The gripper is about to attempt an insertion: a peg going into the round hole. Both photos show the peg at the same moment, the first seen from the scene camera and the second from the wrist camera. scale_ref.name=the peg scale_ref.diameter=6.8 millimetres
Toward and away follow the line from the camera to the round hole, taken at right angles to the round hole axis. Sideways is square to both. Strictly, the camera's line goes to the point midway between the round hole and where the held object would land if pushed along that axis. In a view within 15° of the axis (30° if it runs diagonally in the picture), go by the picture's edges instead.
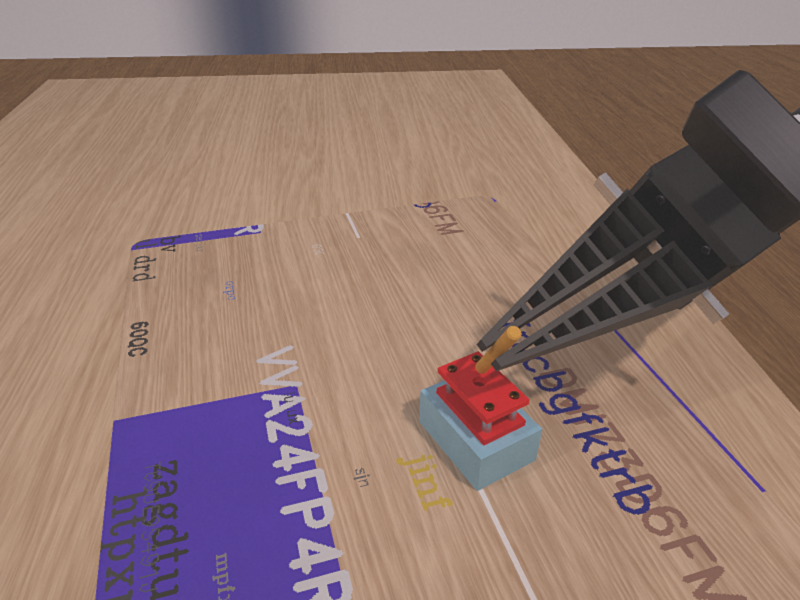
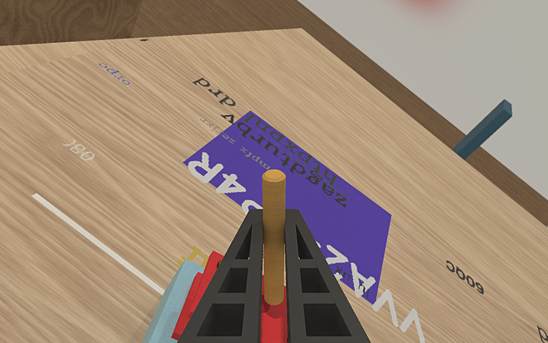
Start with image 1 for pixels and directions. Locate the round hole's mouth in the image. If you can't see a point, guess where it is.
[479, 381]

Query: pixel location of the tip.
[481, 368]

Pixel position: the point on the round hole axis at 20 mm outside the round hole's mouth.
[482, 351]

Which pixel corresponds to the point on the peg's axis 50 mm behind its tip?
[514, 332]

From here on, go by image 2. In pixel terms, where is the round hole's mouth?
[261, 303]

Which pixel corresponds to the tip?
[273, 299]

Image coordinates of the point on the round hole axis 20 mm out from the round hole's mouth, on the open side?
[289, 273]

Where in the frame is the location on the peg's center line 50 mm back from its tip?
[273, 174]

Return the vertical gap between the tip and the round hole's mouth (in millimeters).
7.1 mm

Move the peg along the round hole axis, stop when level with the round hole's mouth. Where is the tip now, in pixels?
[264, 309]

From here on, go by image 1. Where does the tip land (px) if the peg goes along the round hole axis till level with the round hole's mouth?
[480, 378]

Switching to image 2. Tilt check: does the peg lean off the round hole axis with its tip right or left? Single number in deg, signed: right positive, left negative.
29

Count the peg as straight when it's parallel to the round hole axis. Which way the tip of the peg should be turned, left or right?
It should be turned to the left.

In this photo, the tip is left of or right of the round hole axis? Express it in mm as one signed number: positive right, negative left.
2.3

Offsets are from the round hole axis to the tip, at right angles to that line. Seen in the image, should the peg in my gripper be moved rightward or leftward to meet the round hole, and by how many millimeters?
Leftward, 2.3 mm

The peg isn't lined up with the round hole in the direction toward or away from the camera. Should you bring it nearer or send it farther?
Farther

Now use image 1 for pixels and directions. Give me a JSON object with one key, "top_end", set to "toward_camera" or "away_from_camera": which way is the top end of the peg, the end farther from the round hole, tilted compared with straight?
{"top_end": "toward_camera"}

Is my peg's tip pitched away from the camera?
Yes.
